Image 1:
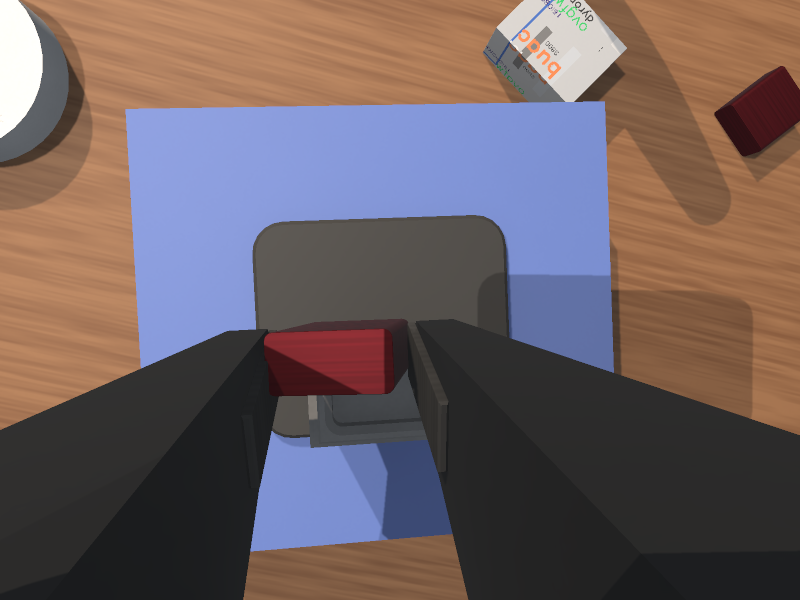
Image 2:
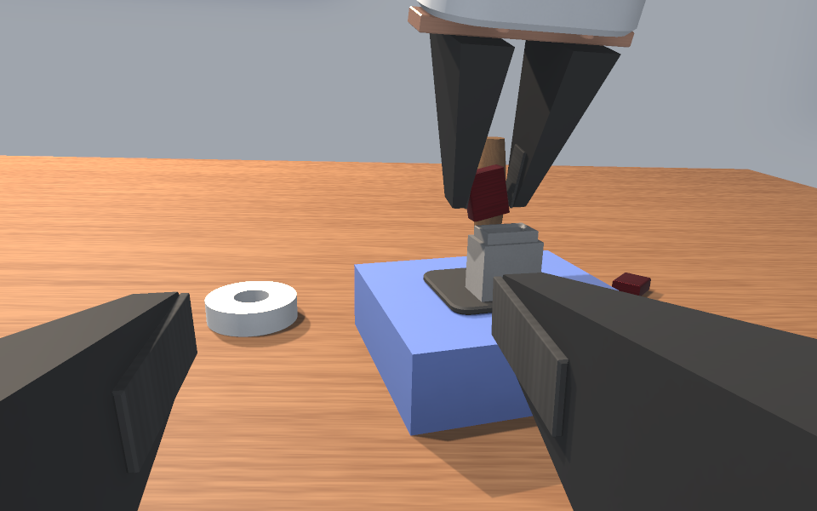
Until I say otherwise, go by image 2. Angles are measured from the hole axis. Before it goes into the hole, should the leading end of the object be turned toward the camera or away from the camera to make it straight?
toward
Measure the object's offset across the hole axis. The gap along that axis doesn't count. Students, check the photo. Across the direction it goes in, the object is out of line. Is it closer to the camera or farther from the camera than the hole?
Farther
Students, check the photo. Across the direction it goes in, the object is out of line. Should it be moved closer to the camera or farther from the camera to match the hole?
Closer
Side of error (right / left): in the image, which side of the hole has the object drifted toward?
Left
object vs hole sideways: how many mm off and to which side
8.1 mm, left
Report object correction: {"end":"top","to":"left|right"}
{"end":"top","to":"right"}
